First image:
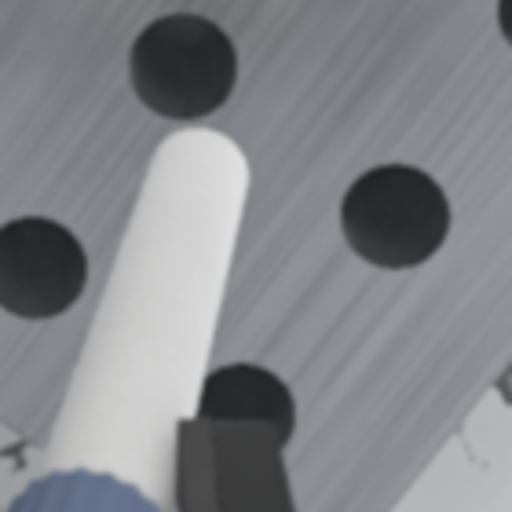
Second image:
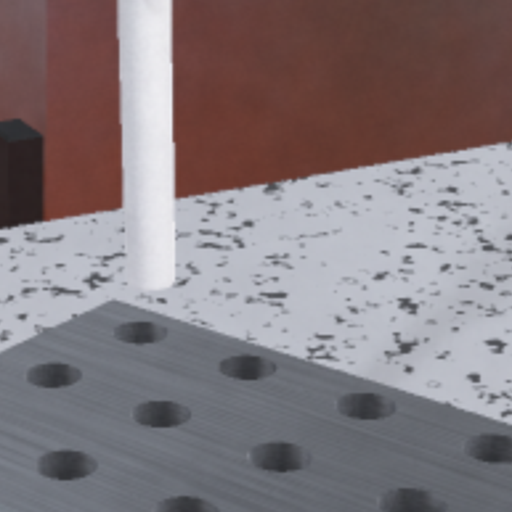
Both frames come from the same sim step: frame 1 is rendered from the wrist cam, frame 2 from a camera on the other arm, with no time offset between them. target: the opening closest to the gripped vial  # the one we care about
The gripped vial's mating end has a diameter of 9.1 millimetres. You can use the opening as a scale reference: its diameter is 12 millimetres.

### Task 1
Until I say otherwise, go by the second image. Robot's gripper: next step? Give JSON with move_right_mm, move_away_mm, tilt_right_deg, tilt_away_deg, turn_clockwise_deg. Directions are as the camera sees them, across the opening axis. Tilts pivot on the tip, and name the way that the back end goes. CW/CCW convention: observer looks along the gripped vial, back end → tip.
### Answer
{"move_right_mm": 2.8, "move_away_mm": 2.1, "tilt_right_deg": 3, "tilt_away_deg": -6, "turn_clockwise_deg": 0}
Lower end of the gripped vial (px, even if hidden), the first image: [199, 171]
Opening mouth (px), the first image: [182, 66]
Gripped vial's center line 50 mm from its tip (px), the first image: [121, 435]
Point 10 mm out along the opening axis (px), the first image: [180, 91]
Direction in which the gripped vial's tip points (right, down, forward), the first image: [0.17, -0.20, 0.97]
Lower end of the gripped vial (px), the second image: [150, 284]
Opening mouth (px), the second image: [160, 414]
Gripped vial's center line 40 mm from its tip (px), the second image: [145, 61]
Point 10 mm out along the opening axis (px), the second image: [162, 367]
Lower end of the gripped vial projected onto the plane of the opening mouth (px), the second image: [145, 418]
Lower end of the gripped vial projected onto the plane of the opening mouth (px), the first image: [203, 91]
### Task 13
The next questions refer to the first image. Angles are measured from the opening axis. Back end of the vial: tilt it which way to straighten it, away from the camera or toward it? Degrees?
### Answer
Toward the camera, 4°
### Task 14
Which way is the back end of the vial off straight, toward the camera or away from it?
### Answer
Away from the camera, by 4°.
